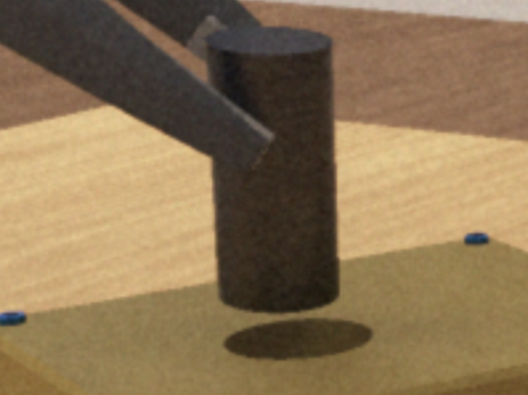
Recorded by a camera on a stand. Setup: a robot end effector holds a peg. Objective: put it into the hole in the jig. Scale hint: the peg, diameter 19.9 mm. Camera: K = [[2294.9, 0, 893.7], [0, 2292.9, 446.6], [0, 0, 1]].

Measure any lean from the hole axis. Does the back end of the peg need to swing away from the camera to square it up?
Yes
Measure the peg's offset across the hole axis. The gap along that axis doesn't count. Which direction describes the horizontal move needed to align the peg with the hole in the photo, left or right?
Right
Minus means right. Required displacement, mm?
-2.6 mm
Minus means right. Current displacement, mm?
2.6 mm
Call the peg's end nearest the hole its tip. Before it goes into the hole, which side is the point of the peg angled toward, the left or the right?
It's angled toward the left.
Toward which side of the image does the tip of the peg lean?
Left
